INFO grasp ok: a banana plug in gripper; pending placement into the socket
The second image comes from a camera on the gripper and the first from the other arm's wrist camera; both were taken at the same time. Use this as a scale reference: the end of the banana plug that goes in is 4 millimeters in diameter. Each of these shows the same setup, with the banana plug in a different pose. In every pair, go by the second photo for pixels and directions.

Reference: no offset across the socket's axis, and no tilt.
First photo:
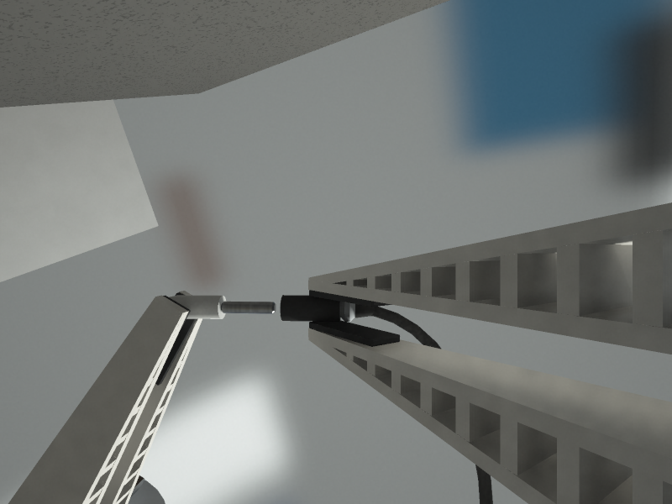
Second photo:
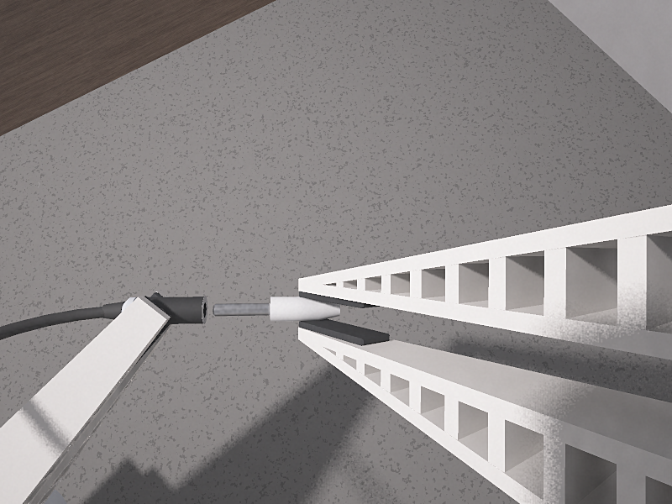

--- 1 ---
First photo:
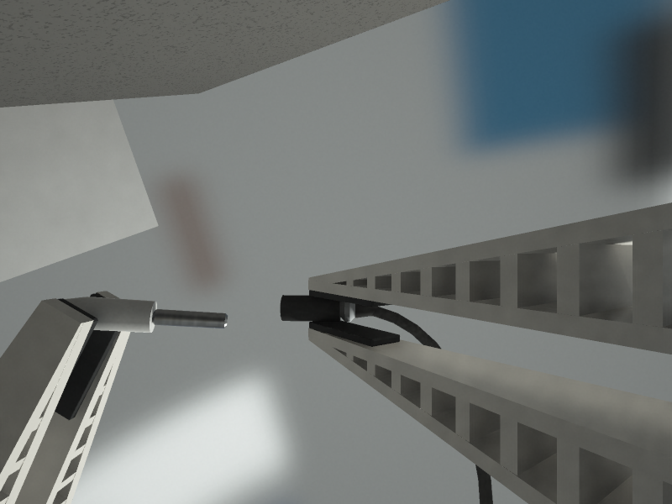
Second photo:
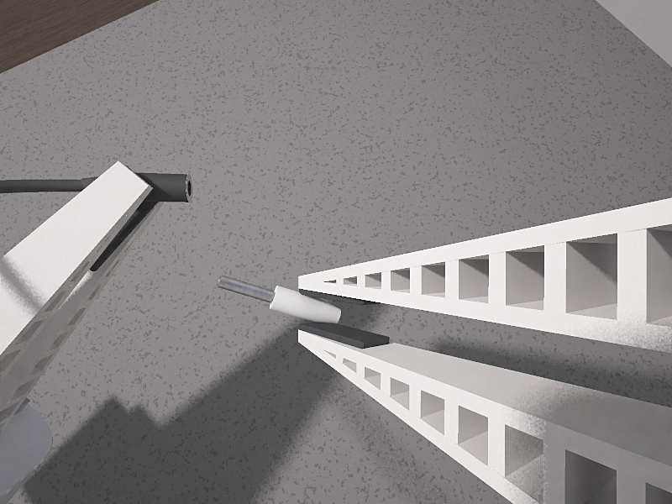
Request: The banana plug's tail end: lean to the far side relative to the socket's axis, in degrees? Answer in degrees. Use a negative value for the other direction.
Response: 5
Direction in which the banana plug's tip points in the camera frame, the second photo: [-0.92, -0.31, -0.23]
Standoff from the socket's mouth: 8.6 mm

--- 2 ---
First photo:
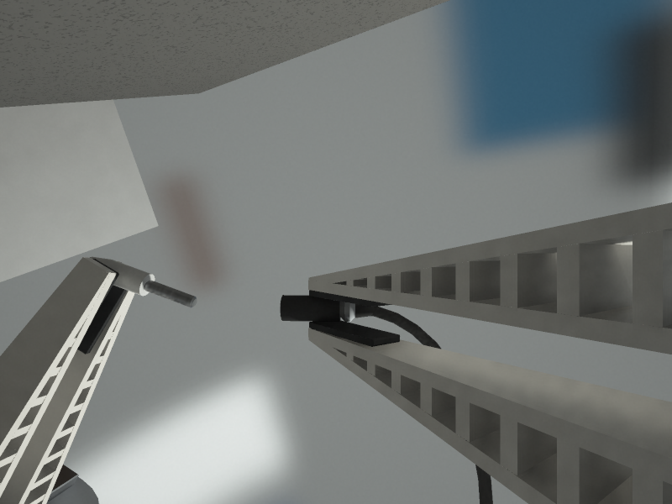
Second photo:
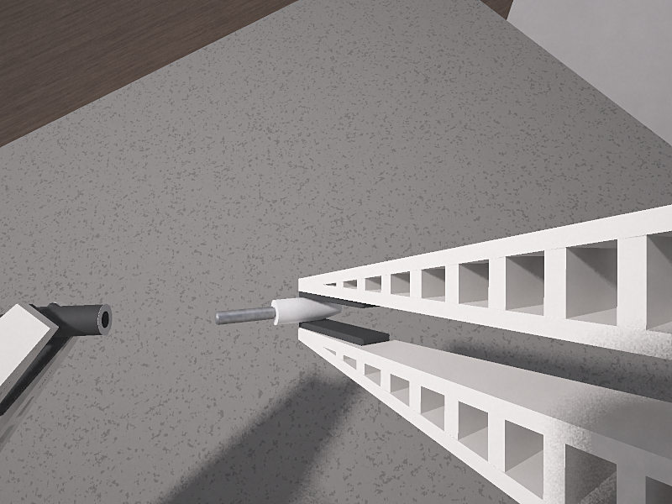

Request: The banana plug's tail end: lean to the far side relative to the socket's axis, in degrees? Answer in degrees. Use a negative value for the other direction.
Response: 19

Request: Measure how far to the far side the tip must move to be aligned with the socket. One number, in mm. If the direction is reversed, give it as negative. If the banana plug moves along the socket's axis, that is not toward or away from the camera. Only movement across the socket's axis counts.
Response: -1.6
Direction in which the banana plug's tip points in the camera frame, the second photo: [-0.90, 0.03, -0.44]
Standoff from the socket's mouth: 29.8 mm

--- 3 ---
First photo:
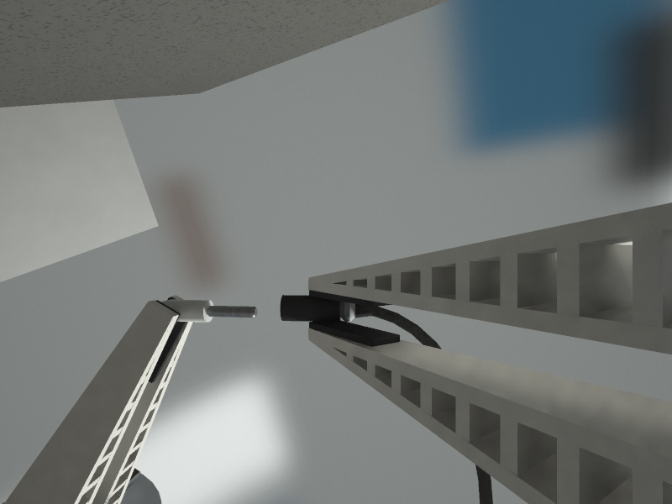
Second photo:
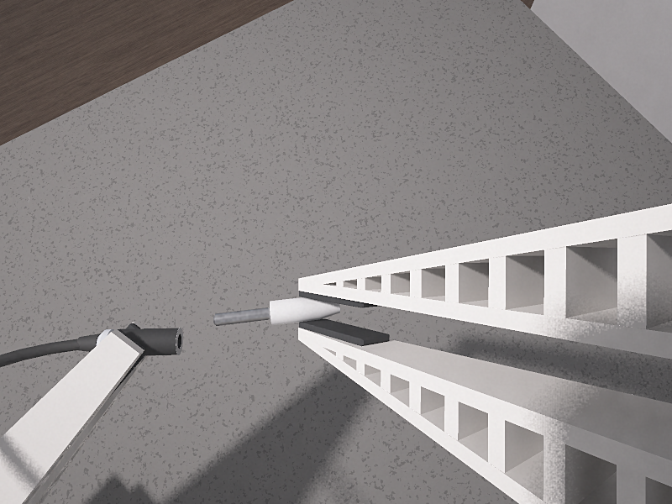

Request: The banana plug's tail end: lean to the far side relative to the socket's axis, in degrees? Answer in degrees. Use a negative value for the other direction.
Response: -2

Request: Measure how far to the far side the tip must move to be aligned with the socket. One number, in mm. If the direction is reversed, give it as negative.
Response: 4.0
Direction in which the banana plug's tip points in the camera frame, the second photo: [-0.99, 0.10, -0.12]
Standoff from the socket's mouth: 11.3 mm
